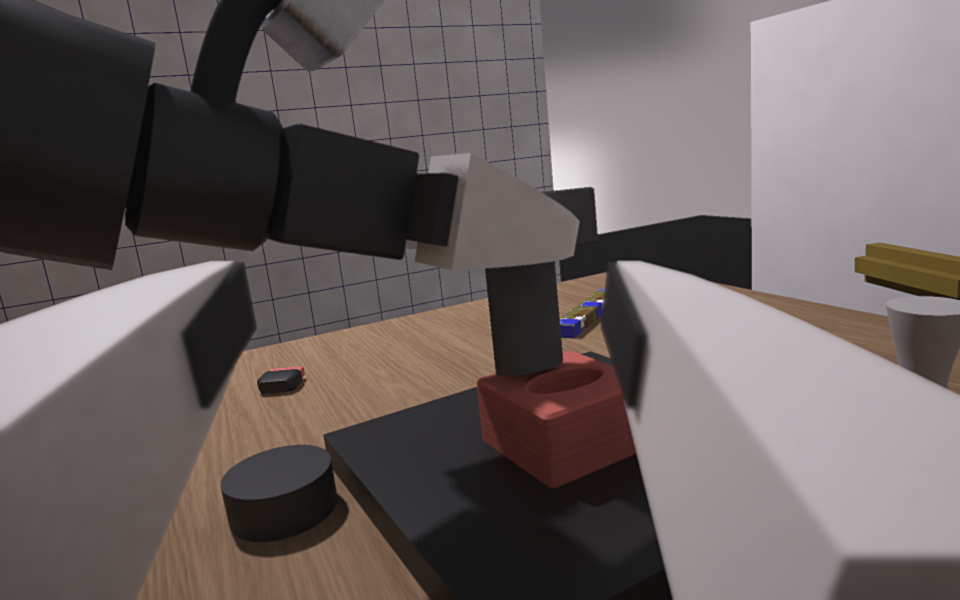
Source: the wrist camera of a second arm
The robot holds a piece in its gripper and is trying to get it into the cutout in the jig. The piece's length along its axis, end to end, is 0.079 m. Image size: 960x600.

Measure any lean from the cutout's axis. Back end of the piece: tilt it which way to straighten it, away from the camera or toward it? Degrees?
Toward the camera, 5°

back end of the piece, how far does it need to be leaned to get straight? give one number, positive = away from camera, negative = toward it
-5°

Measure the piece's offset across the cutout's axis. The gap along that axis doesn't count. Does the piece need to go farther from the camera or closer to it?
Closer to the camera, by 11.5 mm.

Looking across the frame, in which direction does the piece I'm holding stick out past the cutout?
To the left.

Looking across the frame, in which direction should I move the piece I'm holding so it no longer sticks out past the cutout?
To the right.

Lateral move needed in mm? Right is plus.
15.3 mm
